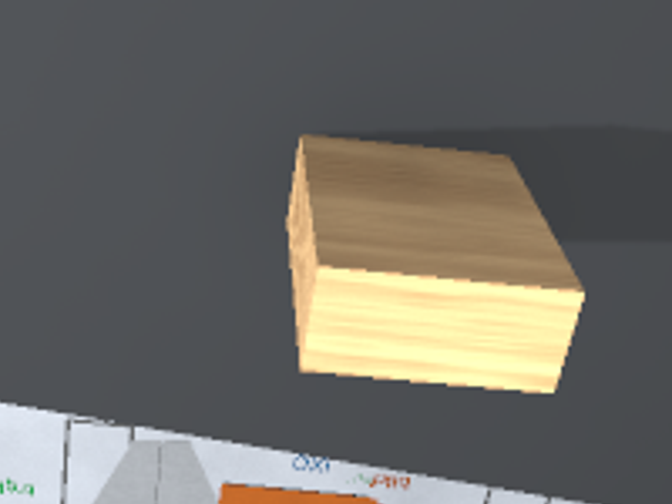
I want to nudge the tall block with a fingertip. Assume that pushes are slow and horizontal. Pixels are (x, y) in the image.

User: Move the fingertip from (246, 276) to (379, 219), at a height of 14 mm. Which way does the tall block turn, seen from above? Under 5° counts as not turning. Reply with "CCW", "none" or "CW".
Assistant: CW
